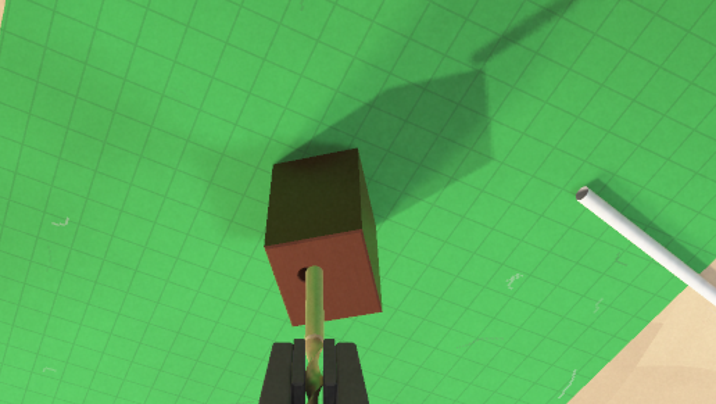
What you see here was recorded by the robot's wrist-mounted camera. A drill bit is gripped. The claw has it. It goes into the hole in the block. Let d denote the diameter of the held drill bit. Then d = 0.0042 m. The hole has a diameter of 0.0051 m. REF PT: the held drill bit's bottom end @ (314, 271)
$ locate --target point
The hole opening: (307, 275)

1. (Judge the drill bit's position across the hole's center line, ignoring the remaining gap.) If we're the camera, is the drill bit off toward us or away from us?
toward us

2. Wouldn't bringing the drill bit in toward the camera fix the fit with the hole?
No

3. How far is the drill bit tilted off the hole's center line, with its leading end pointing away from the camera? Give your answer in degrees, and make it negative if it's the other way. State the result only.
0

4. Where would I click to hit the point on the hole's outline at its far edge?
(307, 282)

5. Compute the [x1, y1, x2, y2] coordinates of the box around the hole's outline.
[298, 267, 317, 282]

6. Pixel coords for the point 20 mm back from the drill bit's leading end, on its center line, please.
(314, 327)

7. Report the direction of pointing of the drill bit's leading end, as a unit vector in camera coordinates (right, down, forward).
[0.00, -0.64, 0.77]

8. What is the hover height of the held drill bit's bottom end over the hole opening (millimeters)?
10.7

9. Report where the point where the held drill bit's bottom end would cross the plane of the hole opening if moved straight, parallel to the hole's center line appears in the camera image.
(315, 244)

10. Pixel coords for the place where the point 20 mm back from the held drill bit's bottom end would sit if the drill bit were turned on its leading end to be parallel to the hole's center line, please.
(313, 328)
